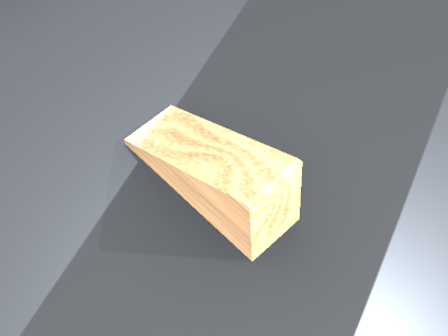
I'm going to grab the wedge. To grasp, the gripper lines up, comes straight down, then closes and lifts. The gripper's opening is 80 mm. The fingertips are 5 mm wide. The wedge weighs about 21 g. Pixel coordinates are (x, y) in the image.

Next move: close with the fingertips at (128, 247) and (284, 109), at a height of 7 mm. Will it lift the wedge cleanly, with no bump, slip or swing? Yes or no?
Yes
